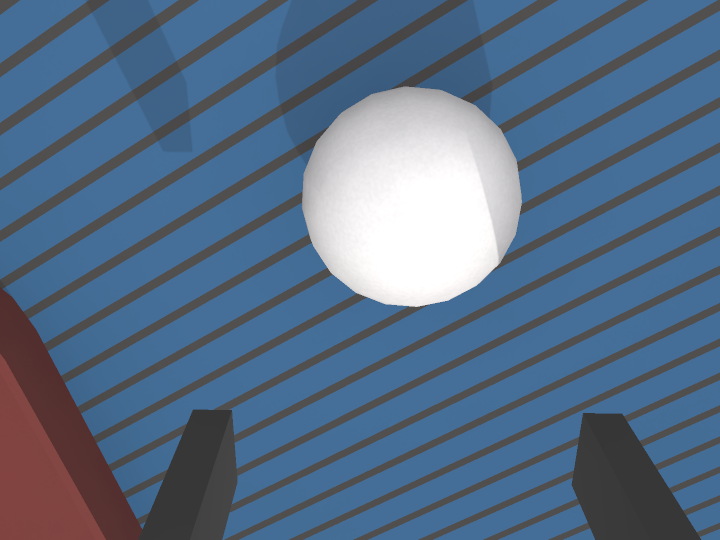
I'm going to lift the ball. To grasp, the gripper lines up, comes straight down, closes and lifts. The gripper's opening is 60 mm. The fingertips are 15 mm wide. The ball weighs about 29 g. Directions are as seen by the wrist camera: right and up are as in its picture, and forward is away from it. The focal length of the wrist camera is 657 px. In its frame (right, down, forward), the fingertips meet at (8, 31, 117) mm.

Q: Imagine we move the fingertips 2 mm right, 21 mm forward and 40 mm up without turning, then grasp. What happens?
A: It's held firmly, and lifts cleanly.

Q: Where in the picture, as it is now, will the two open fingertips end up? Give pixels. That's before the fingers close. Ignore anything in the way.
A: (265, 225) and (551, 228)

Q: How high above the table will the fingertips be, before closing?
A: 25 mm

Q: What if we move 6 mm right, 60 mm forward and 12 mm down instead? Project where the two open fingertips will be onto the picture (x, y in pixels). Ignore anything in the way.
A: (300, 429) and (523, 431)

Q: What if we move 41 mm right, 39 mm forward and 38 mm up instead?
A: (439, 238) and (692, 241)
